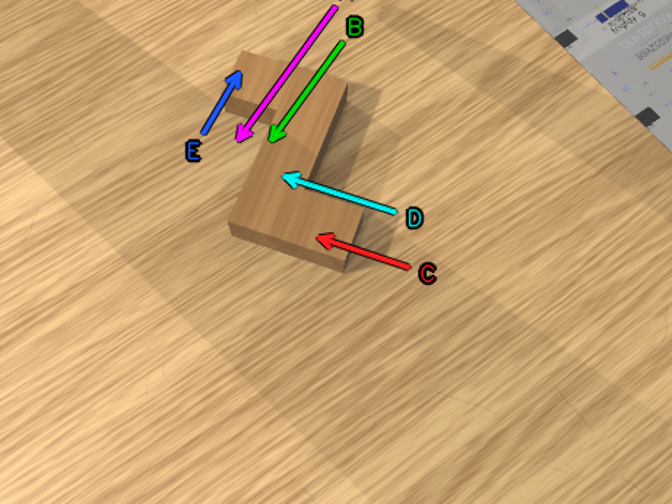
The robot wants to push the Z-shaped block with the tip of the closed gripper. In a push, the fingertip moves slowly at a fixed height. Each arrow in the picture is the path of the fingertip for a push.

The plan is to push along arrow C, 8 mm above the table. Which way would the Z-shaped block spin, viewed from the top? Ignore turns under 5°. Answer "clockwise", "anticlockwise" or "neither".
clockwise
